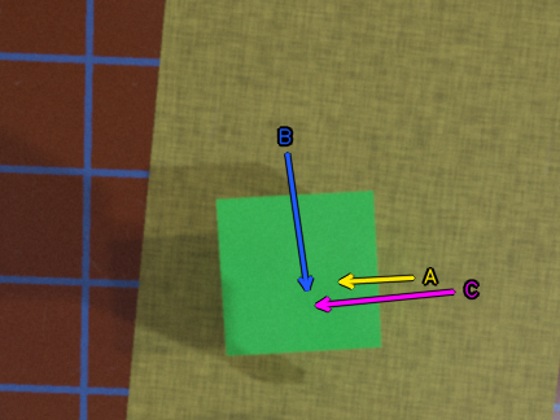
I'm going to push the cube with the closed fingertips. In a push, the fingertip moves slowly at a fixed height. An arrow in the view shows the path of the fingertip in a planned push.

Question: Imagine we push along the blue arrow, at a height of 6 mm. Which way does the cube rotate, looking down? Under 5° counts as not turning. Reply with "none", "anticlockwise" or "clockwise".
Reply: none
